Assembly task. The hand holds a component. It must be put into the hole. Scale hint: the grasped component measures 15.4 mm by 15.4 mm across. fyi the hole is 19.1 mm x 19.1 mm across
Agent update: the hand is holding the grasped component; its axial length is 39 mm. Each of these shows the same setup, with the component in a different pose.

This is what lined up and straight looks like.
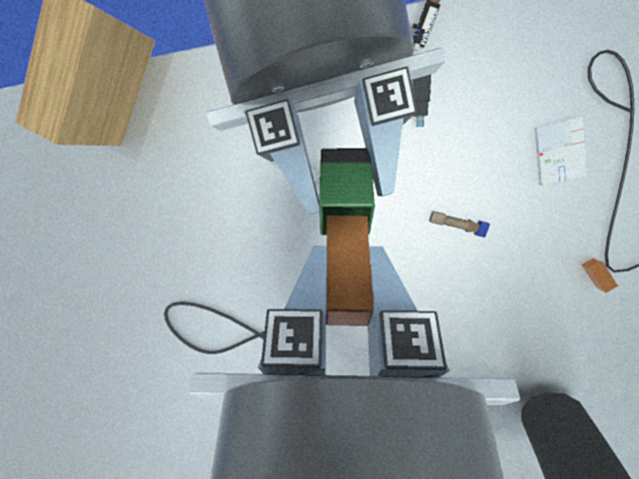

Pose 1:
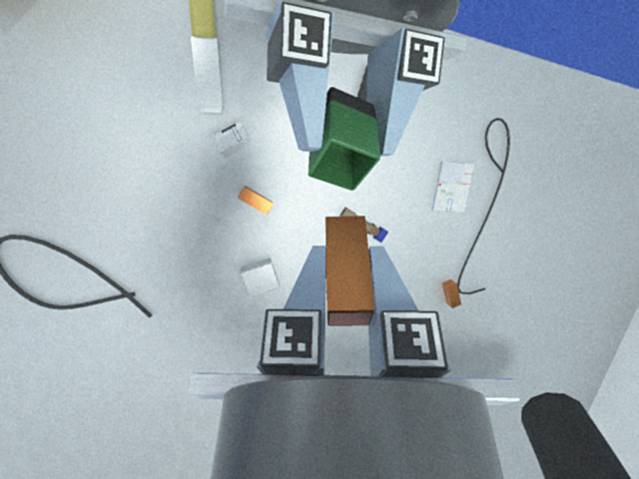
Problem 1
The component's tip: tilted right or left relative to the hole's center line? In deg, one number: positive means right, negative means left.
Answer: -1.9
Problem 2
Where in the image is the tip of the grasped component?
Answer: (344, 225)

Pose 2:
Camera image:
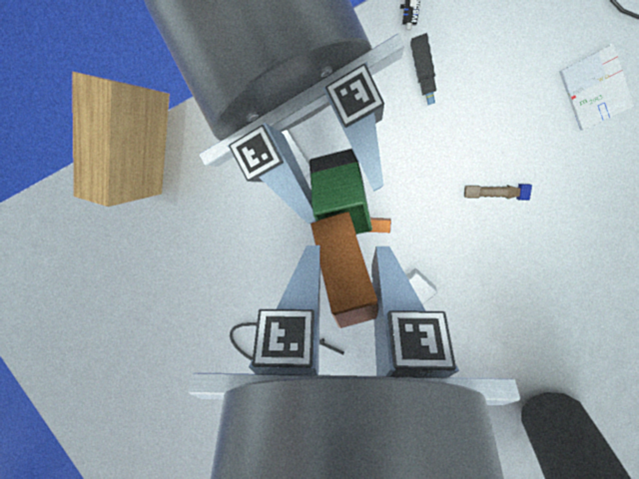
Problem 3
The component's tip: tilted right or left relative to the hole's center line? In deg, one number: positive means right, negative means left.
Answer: -7.6
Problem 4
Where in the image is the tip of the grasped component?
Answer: (332, 227)

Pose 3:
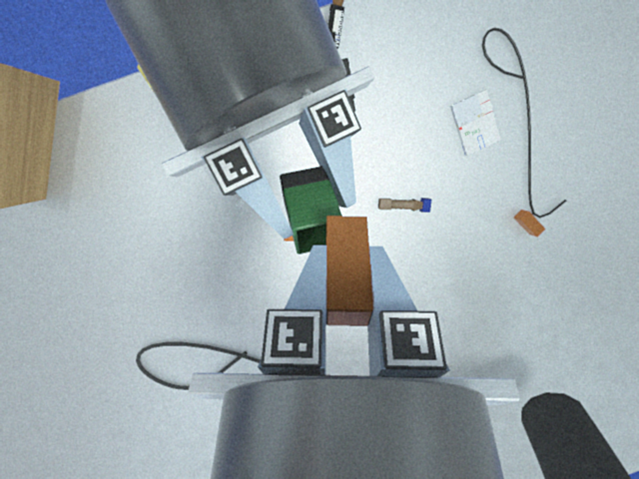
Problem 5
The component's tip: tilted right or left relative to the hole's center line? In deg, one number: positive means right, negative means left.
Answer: 15.1
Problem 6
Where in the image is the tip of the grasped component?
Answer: (346, 226)
